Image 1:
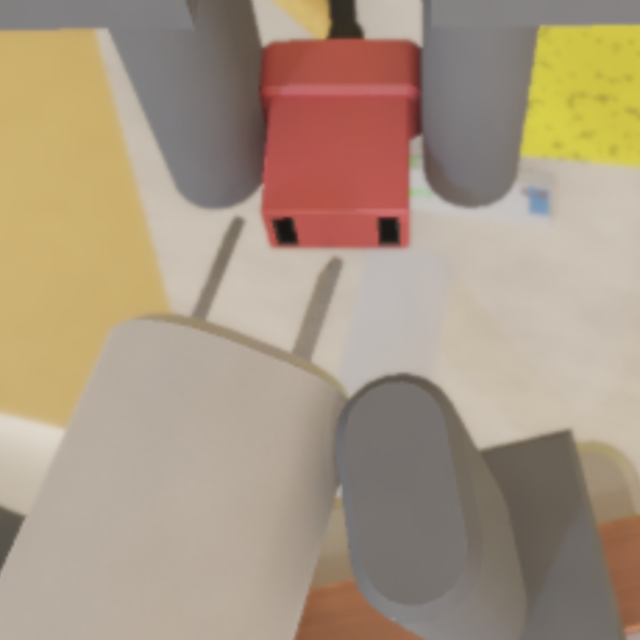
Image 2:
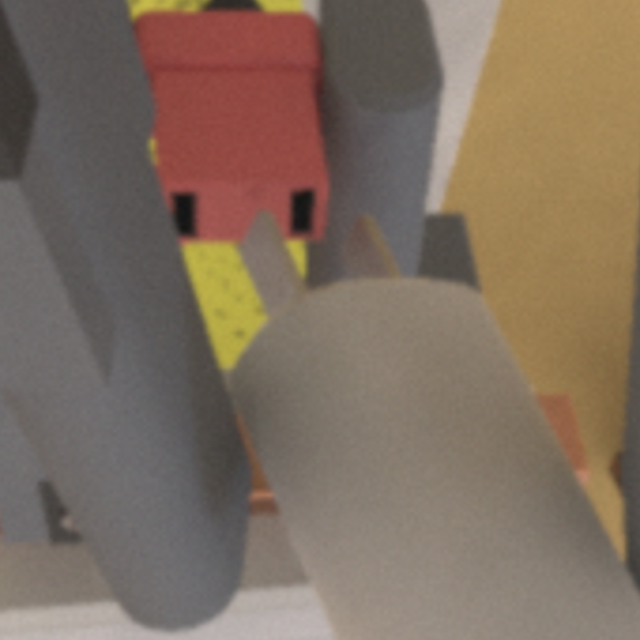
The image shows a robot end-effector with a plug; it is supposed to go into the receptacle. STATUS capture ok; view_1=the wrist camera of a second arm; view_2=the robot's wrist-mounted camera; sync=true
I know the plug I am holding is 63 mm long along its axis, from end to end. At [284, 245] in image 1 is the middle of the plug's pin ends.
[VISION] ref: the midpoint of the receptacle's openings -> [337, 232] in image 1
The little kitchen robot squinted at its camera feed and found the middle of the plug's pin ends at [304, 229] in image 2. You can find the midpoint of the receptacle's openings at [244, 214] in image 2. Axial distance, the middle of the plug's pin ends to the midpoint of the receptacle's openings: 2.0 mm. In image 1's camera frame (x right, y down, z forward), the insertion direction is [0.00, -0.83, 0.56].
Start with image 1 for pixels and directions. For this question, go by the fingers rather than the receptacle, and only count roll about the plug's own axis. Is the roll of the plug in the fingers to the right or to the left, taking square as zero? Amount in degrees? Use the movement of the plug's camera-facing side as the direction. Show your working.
Across its tip, its midline runs from [229, 223] to [337, 267]
Square in the fingers, that would run from [232, 238] to [338, 252]
So it's rolled about 33° to the right
Final answer: right, 33 deg

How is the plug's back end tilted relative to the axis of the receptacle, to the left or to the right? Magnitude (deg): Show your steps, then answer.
Tip at [284, 245]
30 mm back along its center line: [193, 489]
If it were straight, that would be at [265, 500]
The difference has a component of 73.2 px to the left
At about 9.53 px/mm, that's 73.2 / 9.53 = 7.7 mm
Its back end leans asin(7.7 / 30) = 15° that way, so its tip points to the right
Final answer: left, 15 deg

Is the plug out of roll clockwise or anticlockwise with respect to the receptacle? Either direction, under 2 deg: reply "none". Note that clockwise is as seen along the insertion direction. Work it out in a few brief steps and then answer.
Across its tip, its midline runs from [229, 223] to [337, 267]
Matched to the receptacle, that would run from [229, 232] to [340, 258]
So it's rolled about 22° clockwise
Final answer: clockwise

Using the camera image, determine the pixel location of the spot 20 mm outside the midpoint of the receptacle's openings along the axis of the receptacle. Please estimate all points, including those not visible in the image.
[330, 390]

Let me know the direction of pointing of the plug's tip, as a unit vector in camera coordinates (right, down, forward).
[0.26, -0.79, 0.55]

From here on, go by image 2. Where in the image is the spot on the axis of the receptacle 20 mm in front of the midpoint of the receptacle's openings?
[260, 363]

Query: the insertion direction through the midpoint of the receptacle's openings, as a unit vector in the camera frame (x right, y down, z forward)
[-0.18, -0.86, 0.49]

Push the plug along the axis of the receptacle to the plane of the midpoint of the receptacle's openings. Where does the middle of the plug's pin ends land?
[302, 215]

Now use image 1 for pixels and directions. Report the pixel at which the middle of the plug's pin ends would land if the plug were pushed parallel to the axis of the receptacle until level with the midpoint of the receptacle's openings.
[285, 230]
